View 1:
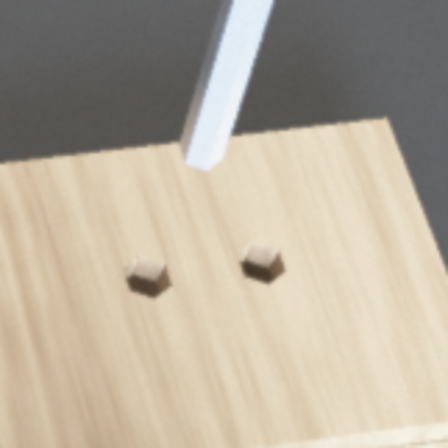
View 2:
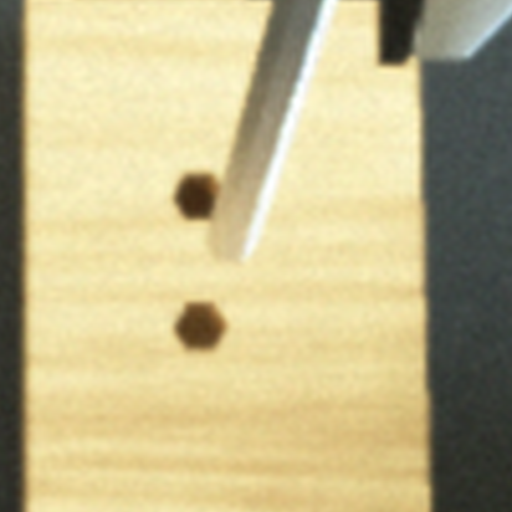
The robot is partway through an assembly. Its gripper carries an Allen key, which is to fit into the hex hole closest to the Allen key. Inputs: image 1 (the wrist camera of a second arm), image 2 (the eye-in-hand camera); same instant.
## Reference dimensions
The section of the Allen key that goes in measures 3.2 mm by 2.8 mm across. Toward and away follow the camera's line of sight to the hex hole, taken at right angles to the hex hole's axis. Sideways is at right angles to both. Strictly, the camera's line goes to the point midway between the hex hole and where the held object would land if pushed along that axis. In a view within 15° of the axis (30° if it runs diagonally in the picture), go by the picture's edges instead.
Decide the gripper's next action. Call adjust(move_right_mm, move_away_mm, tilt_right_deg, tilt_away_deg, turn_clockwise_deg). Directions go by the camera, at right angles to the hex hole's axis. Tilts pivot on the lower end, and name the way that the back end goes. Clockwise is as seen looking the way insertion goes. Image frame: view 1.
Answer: adjust(0.2, 0.3, 4, 1, 0)
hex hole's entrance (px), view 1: [147, 277]
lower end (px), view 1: [200, 153]
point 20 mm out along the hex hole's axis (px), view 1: [207, 143]
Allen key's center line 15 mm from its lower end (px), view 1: [236, 35]
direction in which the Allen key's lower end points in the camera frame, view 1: [0.03, 0.57, 0.82]
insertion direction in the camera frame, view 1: [-0.04, 0.55, 0.83]
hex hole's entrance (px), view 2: [199, 325]
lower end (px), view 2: [229, 243]
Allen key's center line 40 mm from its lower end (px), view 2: [286, 52]
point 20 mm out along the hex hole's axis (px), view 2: [229, 232]
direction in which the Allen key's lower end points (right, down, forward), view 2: [-0.02, 0.15, 0.99]
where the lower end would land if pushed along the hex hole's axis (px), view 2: [201, 330]
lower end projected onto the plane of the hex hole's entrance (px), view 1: [143, 278]
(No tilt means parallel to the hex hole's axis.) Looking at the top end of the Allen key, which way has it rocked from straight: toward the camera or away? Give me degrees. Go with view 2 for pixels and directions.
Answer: Toward the camera, 4°
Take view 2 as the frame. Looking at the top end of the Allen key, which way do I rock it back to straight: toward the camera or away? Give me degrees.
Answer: Away from the camera, 4°
